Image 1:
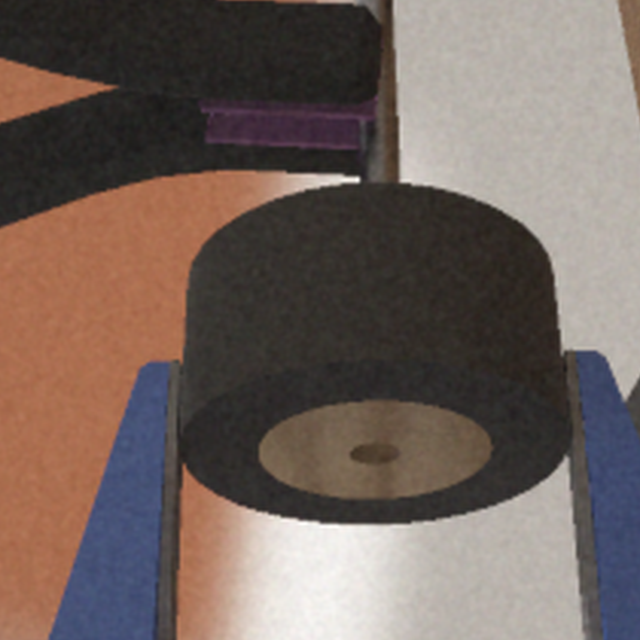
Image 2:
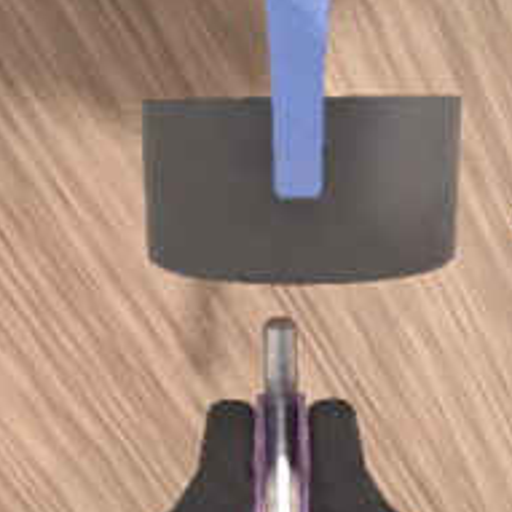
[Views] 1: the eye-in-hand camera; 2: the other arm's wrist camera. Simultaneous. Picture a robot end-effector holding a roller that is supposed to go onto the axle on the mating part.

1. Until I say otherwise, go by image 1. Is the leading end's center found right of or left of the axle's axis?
Left
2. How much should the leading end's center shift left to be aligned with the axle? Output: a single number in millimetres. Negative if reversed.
-1.4
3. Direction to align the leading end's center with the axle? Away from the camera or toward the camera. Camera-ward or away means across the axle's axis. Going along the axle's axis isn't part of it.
Toward
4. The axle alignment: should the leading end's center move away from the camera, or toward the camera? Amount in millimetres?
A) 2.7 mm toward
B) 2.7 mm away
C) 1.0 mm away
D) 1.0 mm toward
A
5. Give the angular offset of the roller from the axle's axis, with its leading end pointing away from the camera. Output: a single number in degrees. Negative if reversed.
0.0
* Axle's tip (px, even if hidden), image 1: (381, 207)
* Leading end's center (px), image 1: (370, 285)
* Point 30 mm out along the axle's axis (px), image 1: (389, 458)
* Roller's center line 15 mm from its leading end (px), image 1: (374, 410)
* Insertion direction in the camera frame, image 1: [-0.02, -0.89, 0.45]
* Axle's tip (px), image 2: (280, 318)
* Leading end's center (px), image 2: (300, 257)
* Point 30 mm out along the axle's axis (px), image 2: (278, 84)
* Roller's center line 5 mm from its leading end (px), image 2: (300, 218)
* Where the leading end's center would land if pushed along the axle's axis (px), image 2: (300, 320)
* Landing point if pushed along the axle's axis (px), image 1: (369, 221)
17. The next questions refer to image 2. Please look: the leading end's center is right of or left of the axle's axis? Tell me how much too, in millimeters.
Right, 2.7 mm
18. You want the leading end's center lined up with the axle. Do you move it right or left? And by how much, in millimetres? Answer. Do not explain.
Left, 2.7 mm
